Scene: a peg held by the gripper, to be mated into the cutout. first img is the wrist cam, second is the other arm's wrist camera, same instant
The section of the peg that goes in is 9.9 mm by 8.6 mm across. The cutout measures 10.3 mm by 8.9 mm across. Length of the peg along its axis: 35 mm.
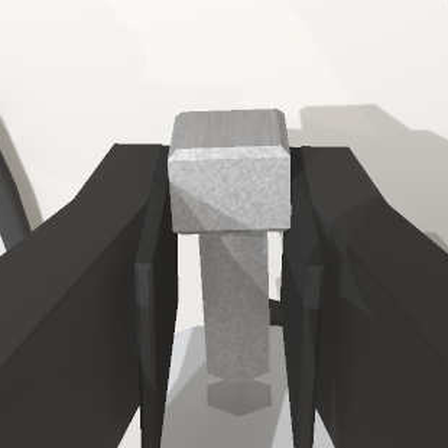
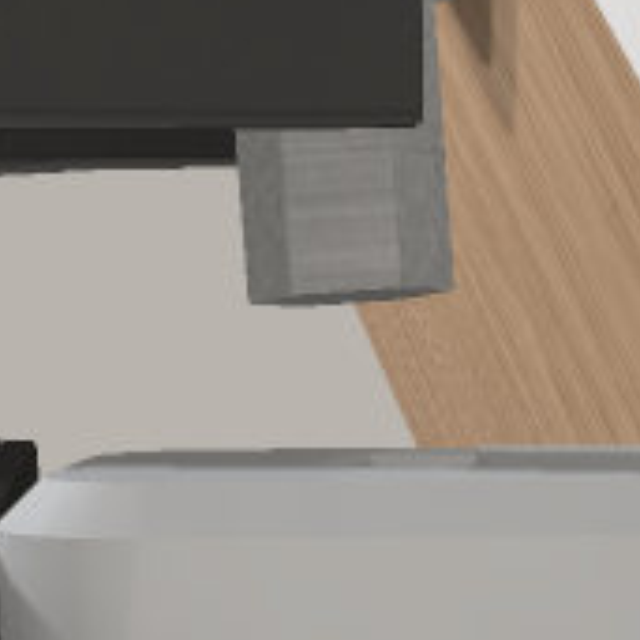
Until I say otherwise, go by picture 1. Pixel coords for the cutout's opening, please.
(239, 393)

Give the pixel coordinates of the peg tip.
(238, 361)

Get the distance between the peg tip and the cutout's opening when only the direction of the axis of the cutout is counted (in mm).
8

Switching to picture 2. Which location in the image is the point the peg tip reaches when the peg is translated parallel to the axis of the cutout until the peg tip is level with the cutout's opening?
(353, 460)

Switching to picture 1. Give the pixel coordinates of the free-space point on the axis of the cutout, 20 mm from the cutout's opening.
(241, 271)

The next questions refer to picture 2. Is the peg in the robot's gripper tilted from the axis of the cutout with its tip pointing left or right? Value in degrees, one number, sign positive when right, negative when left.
+3

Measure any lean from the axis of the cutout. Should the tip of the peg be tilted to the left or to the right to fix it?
The tip should be tilted to the left.

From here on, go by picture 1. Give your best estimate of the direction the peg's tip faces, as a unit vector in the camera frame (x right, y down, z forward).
[0.04, 0.88, 0.46]

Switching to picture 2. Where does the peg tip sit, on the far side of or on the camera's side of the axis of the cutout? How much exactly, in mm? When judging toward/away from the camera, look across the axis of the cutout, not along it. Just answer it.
0 mm

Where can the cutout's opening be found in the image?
(423, 459)

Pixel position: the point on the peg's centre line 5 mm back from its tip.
(343, 191)

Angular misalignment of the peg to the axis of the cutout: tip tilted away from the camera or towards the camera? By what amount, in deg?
3° towards

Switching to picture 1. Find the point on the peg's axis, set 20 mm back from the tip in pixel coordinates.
(233, 235)

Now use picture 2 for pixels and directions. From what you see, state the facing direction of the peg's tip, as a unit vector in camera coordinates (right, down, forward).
[0.07, 0.99, 0.10]

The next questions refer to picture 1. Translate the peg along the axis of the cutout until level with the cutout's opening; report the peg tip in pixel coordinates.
(237, 407)

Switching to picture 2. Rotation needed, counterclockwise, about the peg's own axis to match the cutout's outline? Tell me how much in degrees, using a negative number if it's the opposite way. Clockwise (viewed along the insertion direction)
0

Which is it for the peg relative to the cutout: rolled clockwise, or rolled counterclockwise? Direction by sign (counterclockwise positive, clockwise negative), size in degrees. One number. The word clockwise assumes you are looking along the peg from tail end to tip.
0

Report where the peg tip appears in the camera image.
(351, 297)
